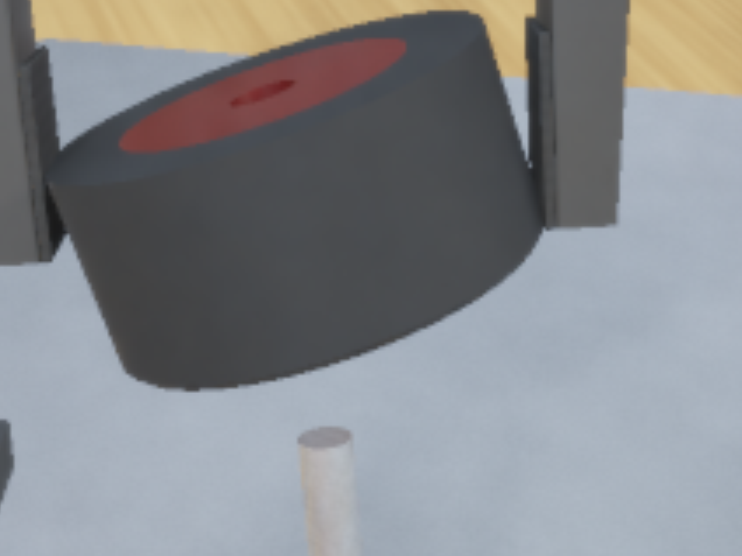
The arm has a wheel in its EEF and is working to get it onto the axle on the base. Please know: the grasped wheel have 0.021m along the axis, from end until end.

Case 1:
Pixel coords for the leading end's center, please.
(332, 290)

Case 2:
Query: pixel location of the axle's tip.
(324, 437)

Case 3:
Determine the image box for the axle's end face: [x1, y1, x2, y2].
[296, 426, 352, 449]

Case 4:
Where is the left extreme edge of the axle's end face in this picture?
(296, 440)

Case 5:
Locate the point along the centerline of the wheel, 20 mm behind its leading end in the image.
(264, 98)

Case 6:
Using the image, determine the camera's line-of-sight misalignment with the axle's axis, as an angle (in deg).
67°

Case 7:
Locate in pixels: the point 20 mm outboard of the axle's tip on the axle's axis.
(306, 241)

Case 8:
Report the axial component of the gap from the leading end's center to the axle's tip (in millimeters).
13.0 mm

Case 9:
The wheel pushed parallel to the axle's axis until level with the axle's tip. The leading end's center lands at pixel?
(343, 413)

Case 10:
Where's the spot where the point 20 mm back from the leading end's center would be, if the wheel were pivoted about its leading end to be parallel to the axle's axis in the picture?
(315, 88)

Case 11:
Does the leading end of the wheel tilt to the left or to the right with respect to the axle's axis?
right

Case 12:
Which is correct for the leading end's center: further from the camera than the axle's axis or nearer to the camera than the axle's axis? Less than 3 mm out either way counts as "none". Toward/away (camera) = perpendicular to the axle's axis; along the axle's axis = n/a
further

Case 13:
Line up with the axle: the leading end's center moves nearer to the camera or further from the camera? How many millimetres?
nearer, 5.7 mm

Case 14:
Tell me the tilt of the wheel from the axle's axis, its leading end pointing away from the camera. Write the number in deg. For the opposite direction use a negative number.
-1
